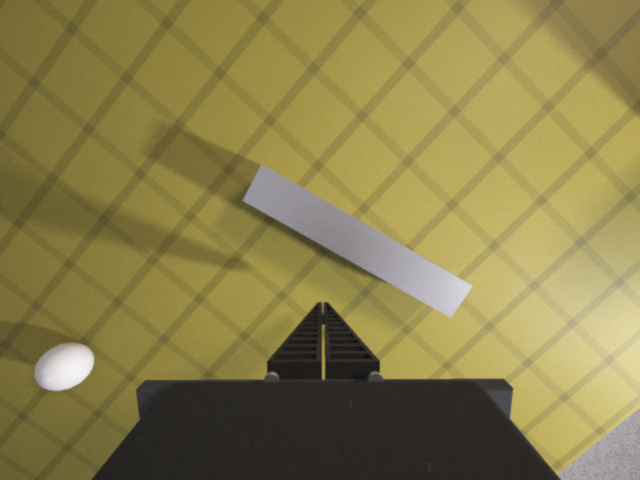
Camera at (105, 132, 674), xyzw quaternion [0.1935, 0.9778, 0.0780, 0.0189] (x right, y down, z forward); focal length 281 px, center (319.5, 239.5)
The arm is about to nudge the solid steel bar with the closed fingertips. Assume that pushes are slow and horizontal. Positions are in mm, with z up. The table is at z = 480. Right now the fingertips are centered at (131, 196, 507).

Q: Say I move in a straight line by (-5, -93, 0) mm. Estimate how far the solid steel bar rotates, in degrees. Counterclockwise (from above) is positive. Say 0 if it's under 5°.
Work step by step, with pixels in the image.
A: The push goes from (322, 306) to (270, 161).
In the image, it goes mostly up.
The center of mass is at (356, 239).
The push's line passes left of the center of mass.
Pushing up, left of the center of mass, turns it clockwise.
Answer: -18
